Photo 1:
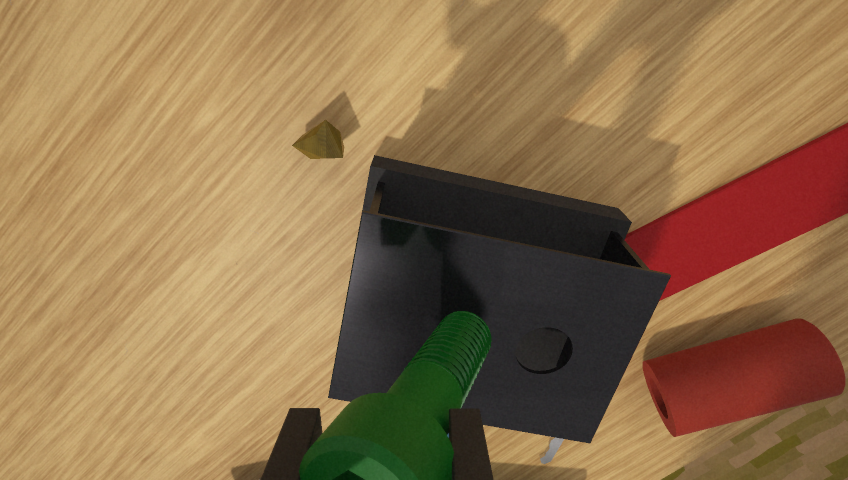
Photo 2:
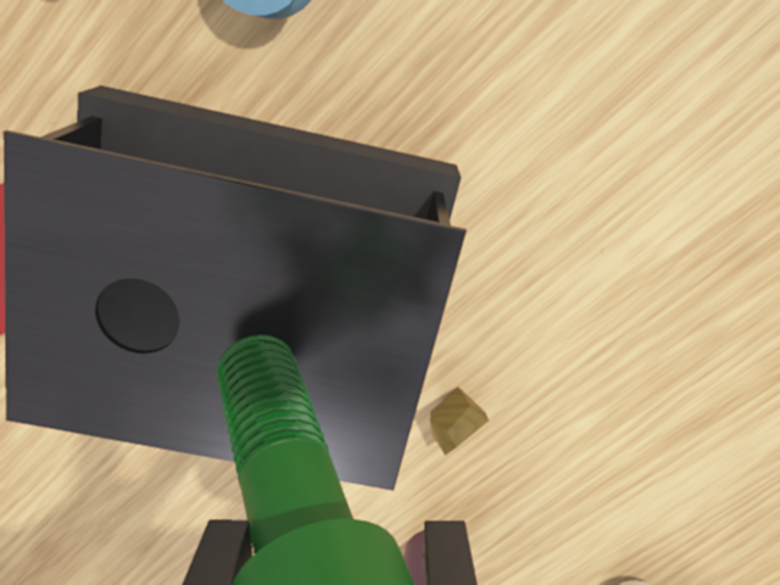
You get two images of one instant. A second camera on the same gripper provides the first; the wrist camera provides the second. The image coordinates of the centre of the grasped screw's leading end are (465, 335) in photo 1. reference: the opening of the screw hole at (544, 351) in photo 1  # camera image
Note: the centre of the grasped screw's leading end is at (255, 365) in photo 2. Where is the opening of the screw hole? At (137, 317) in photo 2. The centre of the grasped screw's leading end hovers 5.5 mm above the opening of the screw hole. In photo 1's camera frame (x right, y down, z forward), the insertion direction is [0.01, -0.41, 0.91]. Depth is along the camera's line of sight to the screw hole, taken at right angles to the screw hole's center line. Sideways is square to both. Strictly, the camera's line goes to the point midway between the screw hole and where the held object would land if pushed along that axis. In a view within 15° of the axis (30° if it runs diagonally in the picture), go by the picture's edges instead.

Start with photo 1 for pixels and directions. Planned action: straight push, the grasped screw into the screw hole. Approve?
Not yet. Tilt the grasped screw's back end 17° right and 13° away from the camera, pivoting on its tip. Shift the grasped screw 26 mm right and 18 mm away from the camera. Then push it straight in.
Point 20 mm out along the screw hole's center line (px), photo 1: (556, 387)
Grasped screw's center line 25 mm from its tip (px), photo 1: (443, 370)
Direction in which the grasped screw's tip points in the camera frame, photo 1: [0.34, -0.25, 0.91]
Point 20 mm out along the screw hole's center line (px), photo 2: (106, 355)
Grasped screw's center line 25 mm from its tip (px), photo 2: (274, 431)
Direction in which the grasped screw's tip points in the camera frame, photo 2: [-0.33, -0.51, 0.80]
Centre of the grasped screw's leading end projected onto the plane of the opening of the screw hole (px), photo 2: (259, 354)
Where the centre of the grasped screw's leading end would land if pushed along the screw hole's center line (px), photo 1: (464, 326)

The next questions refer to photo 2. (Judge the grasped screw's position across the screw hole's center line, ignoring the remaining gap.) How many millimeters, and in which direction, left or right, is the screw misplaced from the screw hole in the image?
31 mm, right

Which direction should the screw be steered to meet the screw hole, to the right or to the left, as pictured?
It should be steered to the left.
